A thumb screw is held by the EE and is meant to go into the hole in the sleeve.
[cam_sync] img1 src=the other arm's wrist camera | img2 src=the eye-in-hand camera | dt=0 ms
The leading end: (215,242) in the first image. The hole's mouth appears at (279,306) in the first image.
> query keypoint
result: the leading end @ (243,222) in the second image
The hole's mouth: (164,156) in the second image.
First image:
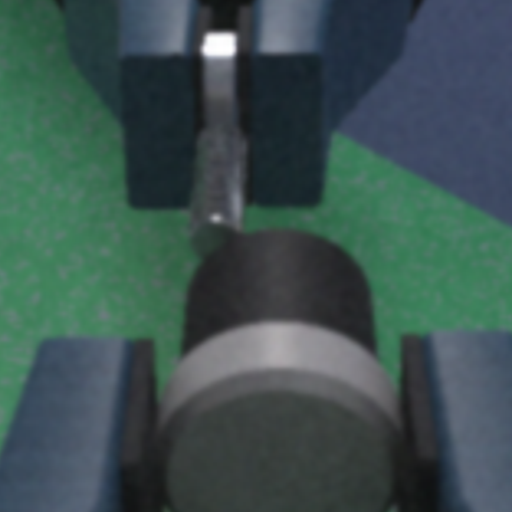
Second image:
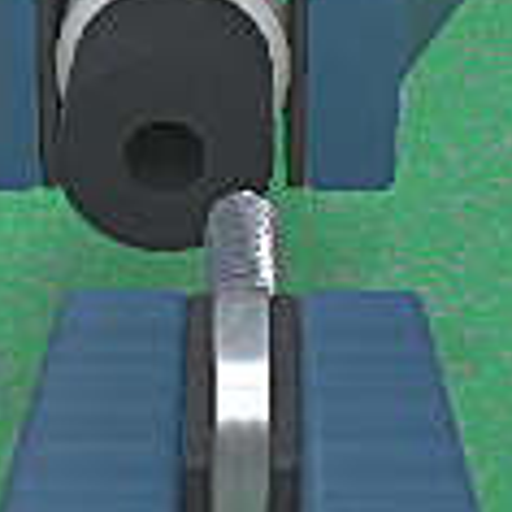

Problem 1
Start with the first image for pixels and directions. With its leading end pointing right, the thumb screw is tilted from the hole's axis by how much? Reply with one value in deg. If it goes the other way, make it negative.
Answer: 0.0
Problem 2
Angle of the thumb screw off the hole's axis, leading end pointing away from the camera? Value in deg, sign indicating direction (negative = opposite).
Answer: 0.0
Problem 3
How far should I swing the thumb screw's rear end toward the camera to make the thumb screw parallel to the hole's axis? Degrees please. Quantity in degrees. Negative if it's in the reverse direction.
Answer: 0.0
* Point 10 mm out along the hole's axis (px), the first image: (278,249)
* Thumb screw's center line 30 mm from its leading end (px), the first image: (224,105)
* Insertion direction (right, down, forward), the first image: [0.01, 0.44, -0.90]
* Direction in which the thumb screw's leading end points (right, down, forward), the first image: [0.01, 0.44, -0.90]
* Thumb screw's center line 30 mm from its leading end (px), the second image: (239,463)
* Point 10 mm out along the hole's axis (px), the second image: (159,218)
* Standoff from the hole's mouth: 11.0 mm
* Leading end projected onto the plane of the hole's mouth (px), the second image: (243,154)
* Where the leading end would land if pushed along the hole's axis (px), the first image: (211,305)
